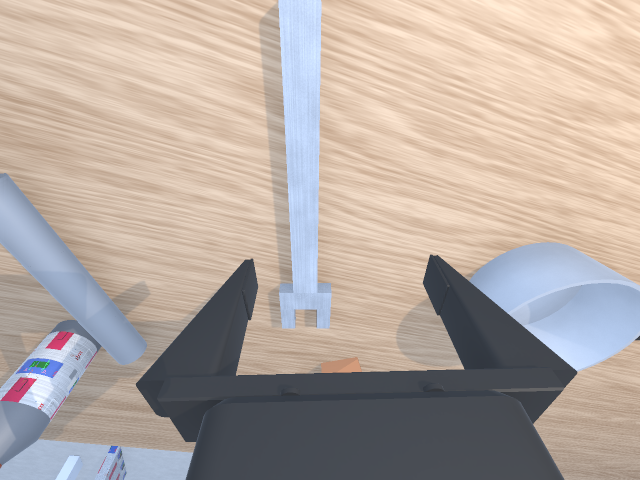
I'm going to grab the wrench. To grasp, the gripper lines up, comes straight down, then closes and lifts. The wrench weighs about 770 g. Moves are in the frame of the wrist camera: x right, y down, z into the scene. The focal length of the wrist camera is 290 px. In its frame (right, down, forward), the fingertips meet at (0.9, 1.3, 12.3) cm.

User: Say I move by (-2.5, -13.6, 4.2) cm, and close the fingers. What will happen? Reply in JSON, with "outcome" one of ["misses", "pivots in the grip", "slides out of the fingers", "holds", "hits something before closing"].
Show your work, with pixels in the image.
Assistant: Open fingertips: (228, 24) and (355, 23)
Their height above the table: 0.9 cm
Way in: clear.
The fingers overlap it by 0.5 cm from their tips.
Width at the pads: 2.2 cm
Once gripped, the pads press on it head-on.
Weight: about 770 g
Center of mass: (304, 225), 13.7 cm horizontally from the middle of where it's gripped
That's more twist than the pads can resist.
Answer: {"outcome": "pivots in the grip"}
